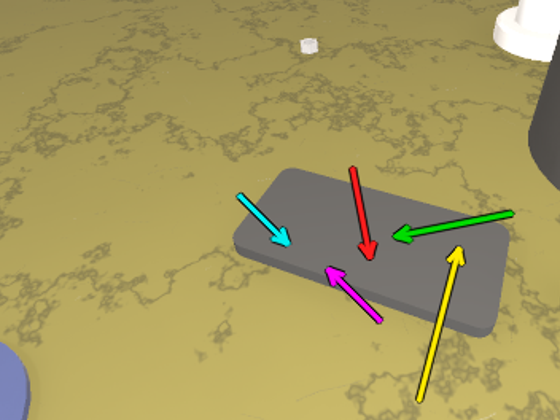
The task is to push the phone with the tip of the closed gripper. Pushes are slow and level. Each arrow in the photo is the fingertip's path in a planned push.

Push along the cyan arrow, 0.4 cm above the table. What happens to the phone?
It slides, and turns counterclockwise by about 10° (seen from above).
